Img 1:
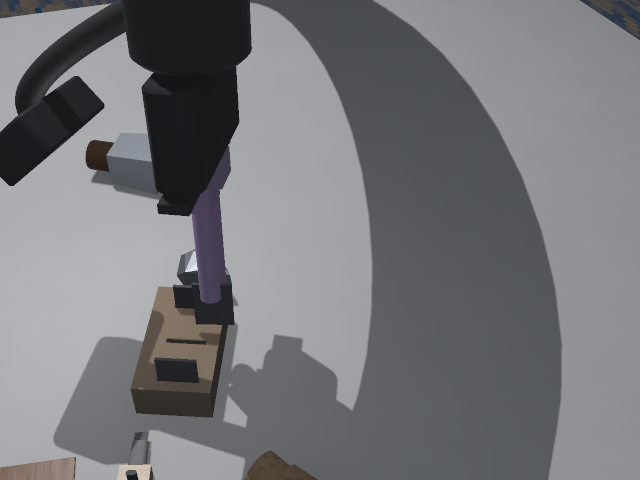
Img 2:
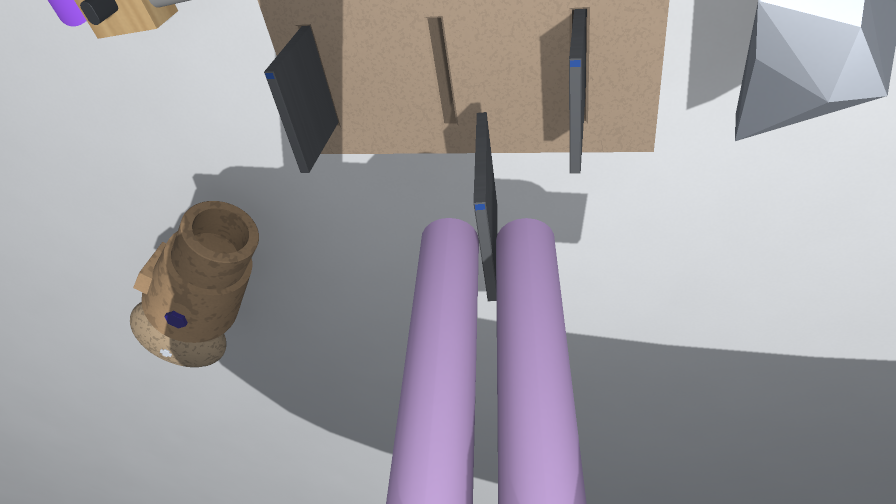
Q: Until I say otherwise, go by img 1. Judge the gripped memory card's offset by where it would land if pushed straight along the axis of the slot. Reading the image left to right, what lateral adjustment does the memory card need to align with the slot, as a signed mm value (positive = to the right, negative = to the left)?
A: -18.8 mm

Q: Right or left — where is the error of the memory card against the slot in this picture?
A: Right

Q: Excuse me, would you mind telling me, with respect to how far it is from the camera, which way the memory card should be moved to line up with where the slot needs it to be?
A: Nearer the camera

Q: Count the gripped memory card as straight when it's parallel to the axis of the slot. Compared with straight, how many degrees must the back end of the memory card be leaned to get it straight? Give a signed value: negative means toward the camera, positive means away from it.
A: -8°

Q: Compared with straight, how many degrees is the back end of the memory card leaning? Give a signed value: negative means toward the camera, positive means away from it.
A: +8°

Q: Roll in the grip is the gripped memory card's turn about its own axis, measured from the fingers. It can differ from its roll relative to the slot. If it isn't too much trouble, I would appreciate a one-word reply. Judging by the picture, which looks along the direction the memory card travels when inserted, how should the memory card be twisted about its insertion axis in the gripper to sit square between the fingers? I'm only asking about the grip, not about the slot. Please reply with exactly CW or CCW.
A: CW
